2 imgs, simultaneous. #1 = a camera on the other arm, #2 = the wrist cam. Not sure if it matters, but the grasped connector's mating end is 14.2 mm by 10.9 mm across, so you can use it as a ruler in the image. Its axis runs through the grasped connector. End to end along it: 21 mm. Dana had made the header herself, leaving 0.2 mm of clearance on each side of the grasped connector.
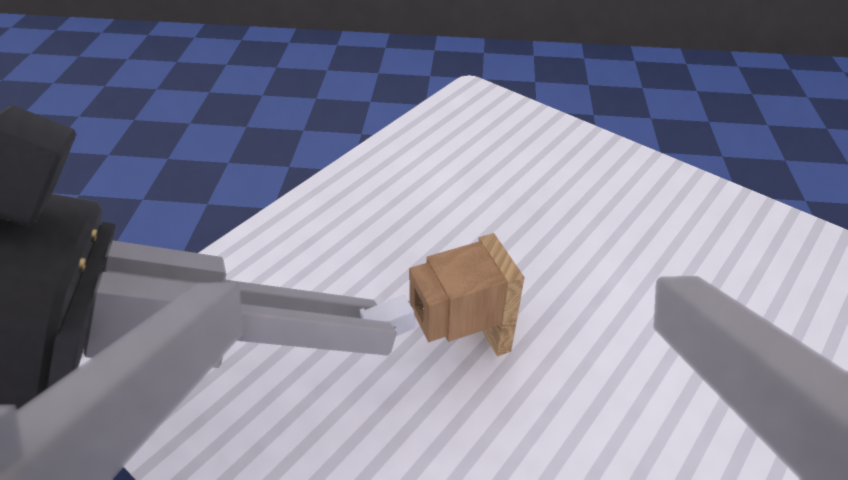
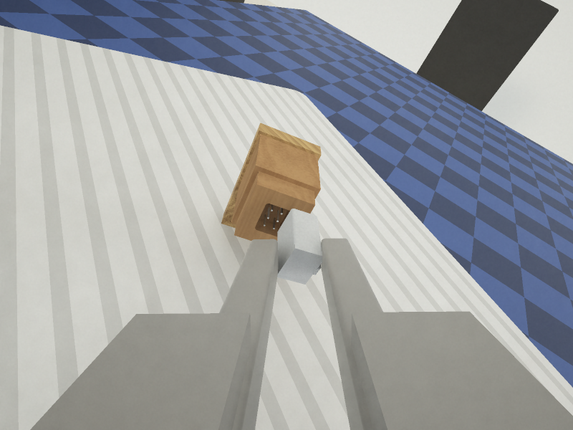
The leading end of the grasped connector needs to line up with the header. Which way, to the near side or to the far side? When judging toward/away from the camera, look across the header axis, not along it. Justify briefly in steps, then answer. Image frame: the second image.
The second image: tip at (297, 224), header at (273, 220)
The first image: tip at (409, 311), header at (418, 305)
Let g be the gap along the axis, d the offset away from the second image's camera, and s the offset to the right in the second image
s ≈ 9.3 mm
In the second image it looks 0.8 mm out along the axis: 0.62 g + 0.78 d - 0.04 s = 0.8
In the first image it looks 4.7 mm out along the axis: 0.97 g + 0.12 d - 0.2 s = 4.7
Solving: g = 7.3 mm, d = -4.3 mm
Answer: Far side
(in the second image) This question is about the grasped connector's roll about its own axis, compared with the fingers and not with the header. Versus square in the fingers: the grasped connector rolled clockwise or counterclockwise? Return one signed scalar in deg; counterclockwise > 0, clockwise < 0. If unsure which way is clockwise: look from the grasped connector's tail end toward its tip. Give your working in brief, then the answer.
Across its tip, its midline runs from (284, 220) to (309, 228)
Square in the fingers, that would run from (282, 225) to (311, 223)
So it's rolled about 26° clockwise
Answer: -26
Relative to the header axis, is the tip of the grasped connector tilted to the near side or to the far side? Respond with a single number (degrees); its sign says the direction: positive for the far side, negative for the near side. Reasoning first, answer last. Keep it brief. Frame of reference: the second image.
Tip at (297, 224)
20 mm back along its center line: (300, 264)
If it were straight, that would be at (297, 261)
The difference has a component of 3.0 px to the far side
At about 2.1 px/mm, that's 3.0 / 2.1 = 1.4 mm
Its tail end leans asin(1.4 / 20) = 4° that way, so its tip points to the near side
Answer: -4
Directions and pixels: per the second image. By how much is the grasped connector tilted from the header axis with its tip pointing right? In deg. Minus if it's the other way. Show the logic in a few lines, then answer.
Tip at (297, 224)
20 mm back along its center line: (300, 264)
If it were straight, that would be at (297, 261)
The difference has a component of 3.0 px right
At about 2.93 px/mm, that's 3.0 / 2.93 = 1.0 mm
Its tail end leans asin(1.0 / 20) = 3° that way, so its tip points left
Answer: -3
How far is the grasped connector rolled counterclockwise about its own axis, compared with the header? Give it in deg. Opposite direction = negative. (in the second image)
-2
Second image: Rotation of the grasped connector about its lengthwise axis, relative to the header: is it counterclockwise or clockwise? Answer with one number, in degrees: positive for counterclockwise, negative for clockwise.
-2
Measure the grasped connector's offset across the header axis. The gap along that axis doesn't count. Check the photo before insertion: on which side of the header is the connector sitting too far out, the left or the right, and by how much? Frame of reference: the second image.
The right, 9.3 mm
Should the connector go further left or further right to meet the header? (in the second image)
left
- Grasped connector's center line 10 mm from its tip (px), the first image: (389, 319)
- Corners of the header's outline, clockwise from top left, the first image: (414, 286), (423, 304), (423, 324), (414, 306)
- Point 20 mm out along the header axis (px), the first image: (378, 318)
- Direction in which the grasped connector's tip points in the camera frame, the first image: [0.89, -0.34, 0.28]
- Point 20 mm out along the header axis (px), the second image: (270, 254)
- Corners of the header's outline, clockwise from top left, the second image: (266, 202), (293, 211), (279, 237), (253, 229)
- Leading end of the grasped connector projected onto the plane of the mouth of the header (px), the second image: (296, 212)
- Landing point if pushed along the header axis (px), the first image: (424, 306)
